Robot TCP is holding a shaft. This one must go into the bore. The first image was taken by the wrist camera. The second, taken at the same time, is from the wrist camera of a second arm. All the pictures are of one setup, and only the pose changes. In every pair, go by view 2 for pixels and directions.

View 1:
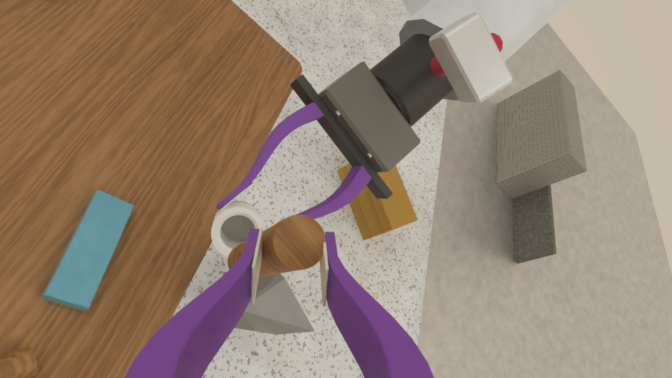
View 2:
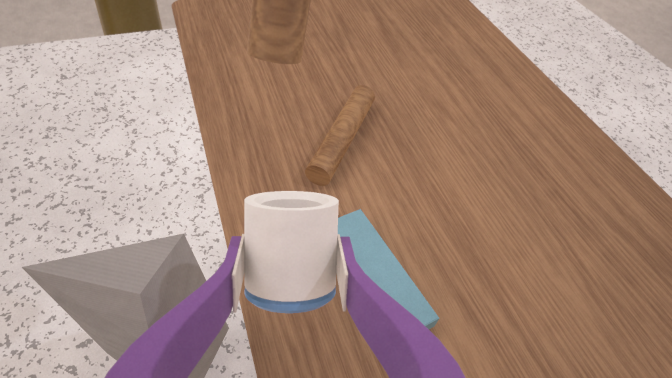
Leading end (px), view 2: (274, 56)
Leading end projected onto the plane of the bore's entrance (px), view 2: (273, 198)
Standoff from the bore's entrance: 45 mm

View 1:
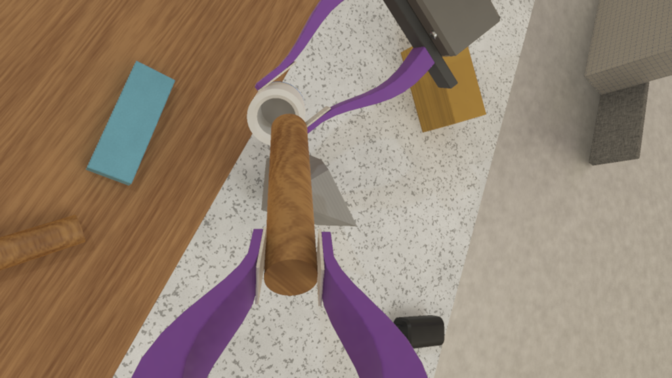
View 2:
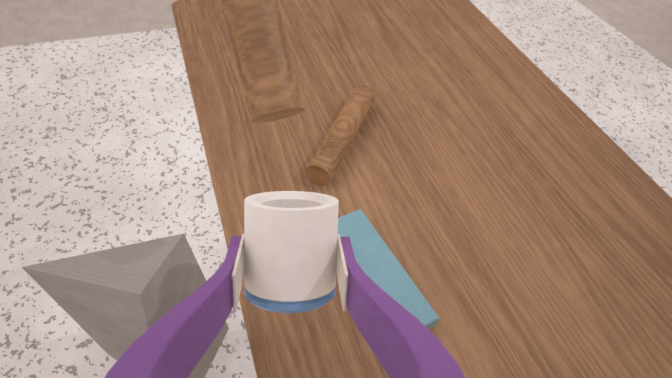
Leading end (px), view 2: (277, 115)
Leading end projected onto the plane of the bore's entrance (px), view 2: (277, 203)
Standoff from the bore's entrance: 27 mm

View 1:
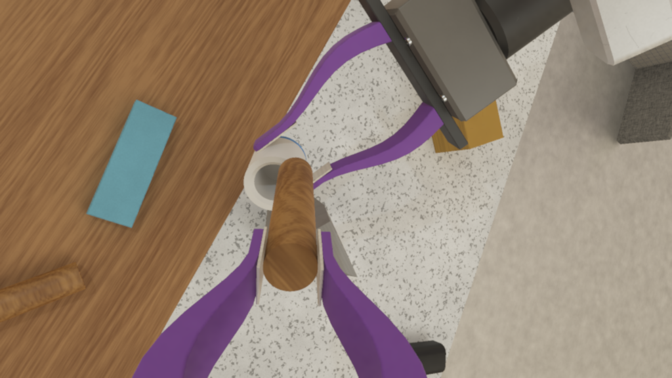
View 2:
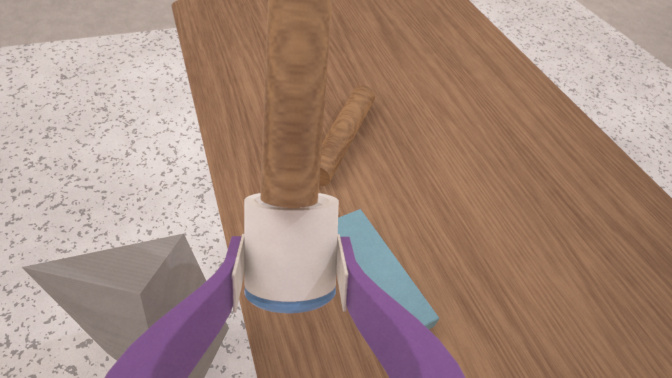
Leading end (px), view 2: (289, 199)
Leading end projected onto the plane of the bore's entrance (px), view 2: (289, 209)
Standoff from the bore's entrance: 3 mm

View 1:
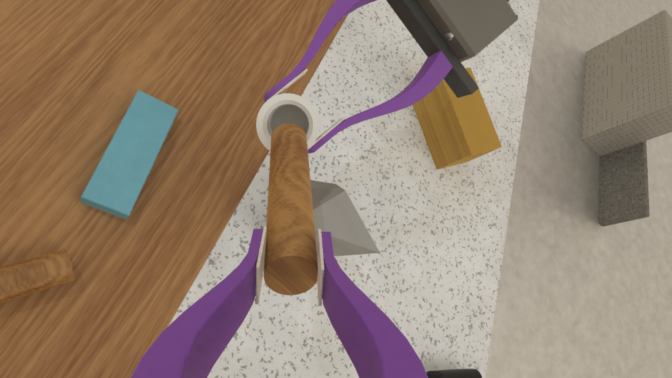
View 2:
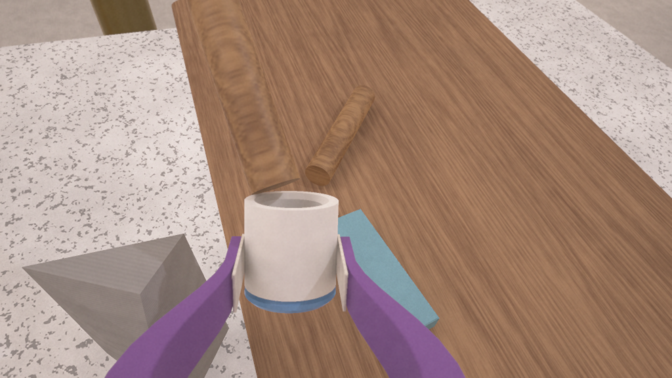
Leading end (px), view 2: (275, 186)
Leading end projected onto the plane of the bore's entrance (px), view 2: (275, 197)
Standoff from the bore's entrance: 4 mm

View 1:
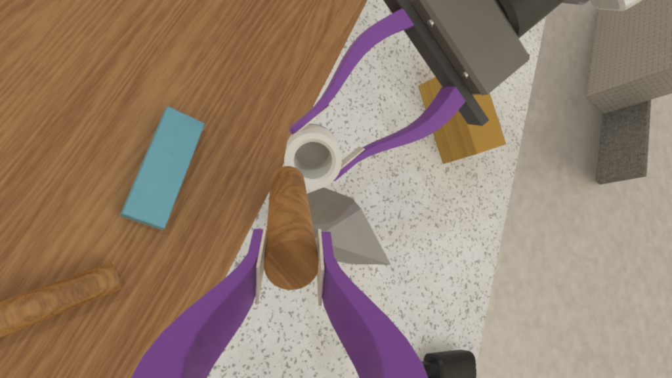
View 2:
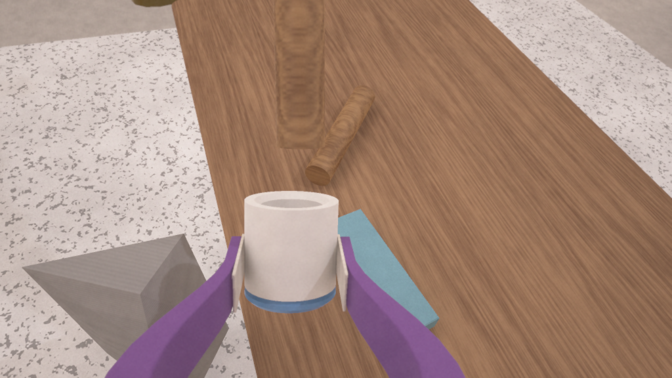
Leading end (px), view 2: (300, 146)
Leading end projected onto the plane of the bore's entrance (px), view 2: (299, 191)
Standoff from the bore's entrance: 16 mm

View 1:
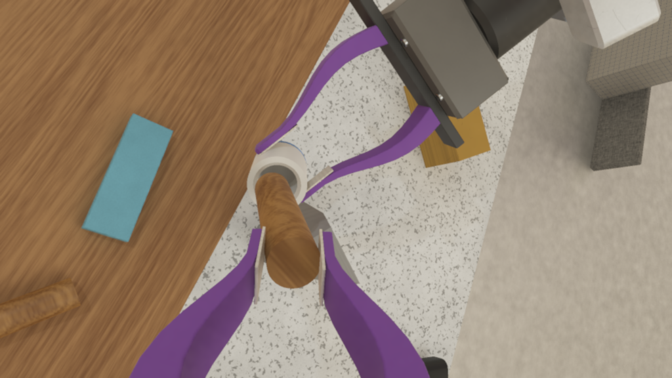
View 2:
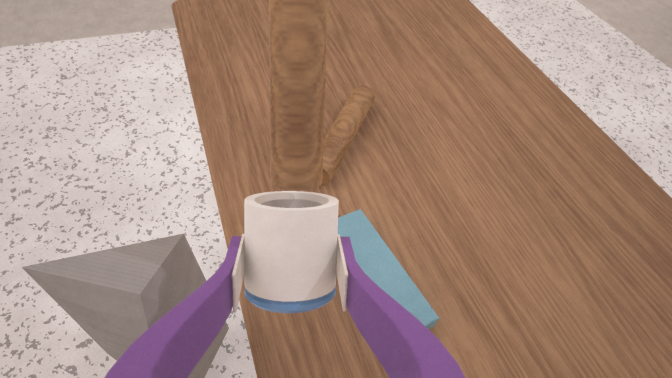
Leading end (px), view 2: (296, 181)
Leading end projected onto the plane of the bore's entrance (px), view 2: (296, 198)
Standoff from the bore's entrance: 6 mm
